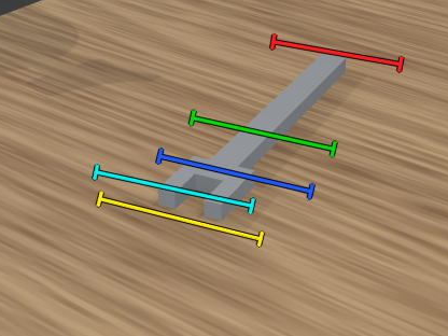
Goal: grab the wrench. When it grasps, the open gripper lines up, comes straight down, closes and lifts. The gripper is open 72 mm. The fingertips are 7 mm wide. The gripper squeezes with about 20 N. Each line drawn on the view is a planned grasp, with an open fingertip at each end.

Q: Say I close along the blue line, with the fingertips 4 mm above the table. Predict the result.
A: It's held firmly, and lifts cleanly.
